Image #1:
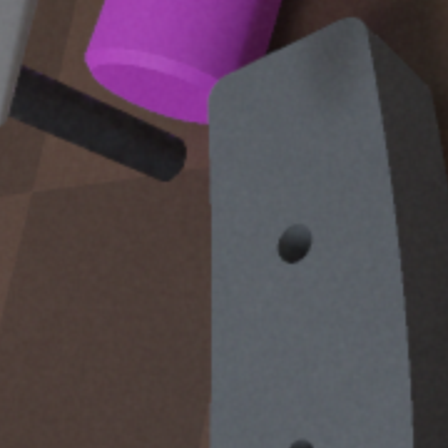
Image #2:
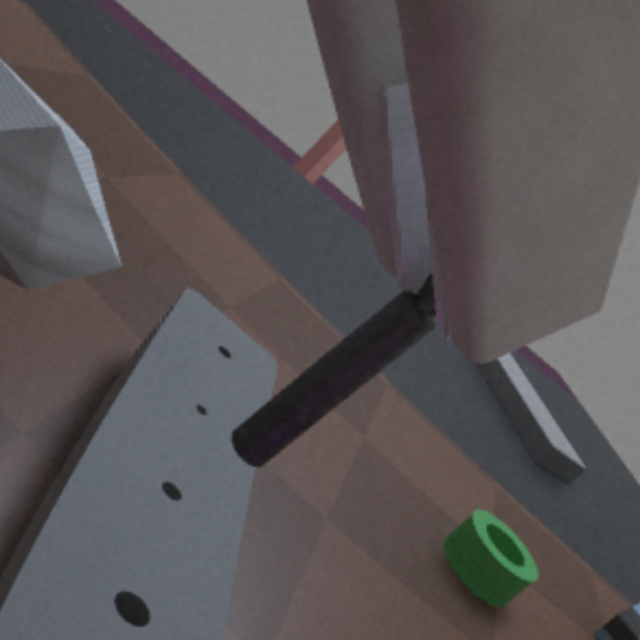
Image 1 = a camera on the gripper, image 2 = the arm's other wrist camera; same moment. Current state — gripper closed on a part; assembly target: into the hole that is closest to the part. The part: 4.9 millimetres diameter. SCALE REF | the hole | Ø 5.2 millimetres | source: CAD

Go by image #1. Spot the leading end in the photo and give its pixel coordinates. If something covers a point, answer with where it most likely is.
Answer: [173, 160]
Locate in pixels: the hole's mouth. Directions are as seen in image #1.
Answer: [294, 243]
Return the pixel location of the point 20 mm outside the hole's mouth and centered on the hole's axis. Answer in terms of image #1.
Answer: [197, 187]
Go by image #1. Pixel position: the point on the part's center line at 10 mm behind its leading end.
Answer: [97, 127]
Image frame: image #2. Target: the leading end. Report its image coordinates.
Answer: [244, 451]
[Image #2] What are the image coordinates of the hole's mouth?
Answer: [132, 608]
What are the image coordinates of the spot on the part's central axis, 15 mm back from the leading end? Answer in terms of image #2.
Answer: [349, 365]
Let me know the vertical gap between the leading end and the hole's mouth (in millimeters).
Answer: 27.4
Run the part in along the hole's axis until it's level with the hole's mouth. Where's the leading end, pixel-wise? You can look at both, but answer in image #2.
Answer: [115, 593]
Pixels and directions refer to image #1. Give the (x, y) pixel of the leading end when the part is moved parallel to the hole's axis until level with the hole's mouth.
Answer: [313, 243]
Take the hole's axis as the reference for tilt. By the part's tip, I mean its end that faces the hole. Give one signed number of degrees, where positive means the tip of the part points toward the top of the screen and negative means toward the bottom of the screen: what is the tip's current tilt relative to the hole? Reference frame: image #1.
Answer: 5
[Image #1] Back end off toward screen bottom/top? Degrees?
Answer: Toward screen bottom, 5°
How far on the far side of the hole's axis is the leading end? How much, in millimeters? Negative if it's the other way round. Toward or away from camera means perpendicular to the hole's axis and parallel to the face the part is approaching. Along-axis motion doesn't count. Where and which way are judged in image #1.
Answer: -2.5
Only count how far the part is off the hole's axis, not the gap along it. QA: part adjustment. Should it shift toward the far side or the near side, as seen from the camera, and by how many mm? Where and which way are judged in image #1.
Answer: Far side, 2.5 mm
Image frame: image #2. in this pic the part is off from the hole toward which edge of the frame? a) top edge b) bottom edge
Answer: a
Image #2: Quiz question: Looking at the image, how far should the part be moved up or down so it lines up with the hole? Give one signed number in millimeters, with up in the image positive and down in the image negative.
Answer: -2.8 mm
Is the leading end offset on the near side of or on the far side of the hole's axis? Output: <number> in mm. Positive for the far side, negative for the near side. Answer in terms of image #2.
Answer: 0.0
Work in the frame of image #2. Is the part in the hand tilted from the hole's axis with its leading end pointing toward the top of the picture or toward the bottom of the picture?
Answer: Up
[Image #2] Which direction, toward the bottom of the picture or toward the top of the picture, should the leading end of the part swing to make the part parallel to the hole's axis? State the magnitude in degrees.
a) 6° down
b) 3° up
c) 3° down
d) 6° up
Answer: a
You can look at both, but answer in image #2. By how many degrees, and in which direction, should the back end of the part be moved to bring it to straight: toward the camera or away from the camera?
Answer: 2°, toward the camera
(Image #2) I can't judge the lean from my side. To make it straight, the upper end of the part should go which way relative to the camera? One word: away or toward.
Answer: toward
